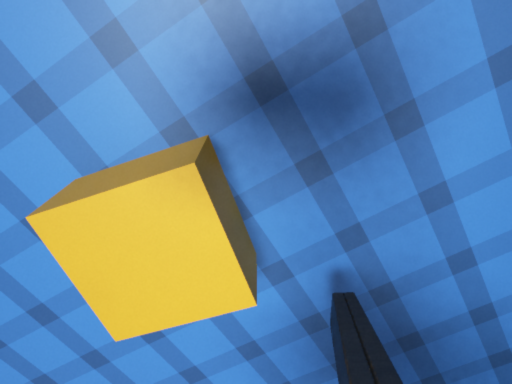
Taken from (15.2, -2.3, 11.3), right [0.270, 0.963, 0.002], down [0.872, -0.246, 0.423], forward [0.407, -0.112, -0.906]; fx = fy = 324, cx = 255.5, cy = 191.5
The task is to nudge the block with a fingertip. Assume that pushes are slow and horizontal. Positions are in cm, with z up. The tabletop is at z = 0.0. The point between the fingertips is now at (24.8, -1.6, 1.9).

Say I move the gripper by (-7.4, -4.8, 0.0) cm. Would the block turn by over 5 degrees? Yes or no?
Yes
